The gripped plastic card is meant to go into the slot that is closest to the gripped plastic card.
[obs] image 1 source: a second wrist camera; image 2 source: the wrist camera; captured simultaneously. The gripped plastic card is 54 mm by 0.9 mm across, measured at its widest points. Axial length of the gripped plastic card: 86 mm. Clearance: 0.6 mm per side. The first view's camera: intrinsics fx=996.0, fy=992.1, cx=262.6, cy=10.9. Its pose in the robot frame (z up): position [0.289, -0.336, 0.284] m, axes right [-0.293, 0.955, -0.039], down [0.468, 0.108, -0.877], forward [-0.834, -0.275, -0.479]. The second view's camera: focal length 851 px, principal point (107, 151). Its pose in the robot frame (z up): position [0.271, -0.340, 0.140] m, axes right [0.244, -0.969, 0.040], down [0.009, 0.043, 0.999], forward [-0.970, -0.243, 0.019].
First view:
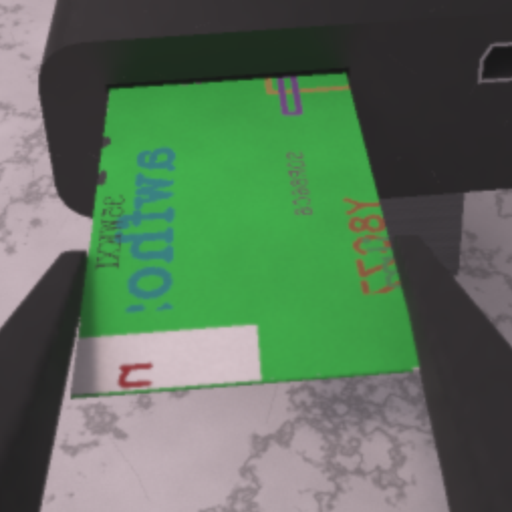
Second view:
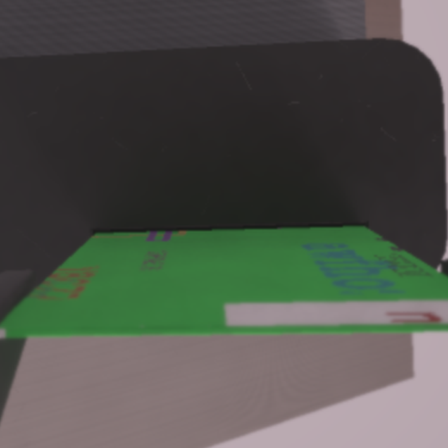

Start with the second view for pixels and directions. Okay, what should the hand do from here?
It's lined up and straight, so guide it straight in.
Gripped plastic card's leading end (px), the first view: (228, 82)
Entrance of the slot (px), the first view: (229, 81)
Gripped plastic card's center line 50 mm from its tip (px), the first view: (237, 227)
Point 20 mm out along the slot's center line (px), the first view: (233, 132)
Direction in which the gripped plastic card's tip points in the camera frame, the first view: [-0.06, -0.48, 0.88]
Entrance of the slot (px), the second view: (226, 232)
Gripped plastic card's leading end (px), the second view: (227, 232)
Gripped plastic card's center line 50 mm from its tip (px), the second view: (235, 272)
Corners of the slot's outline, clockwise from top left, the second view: (93, 230), (364, 223), (365, 234), (93, 240)
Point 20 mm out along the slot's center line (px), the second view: (228, 245)
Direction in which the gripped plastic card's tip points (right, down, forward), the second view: [0.12, -0.02, 0.99]
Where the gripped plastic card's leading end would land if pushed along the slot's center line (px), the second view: (227, 231)
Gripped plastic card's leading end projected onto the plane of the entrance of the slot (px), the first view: (228, 81)
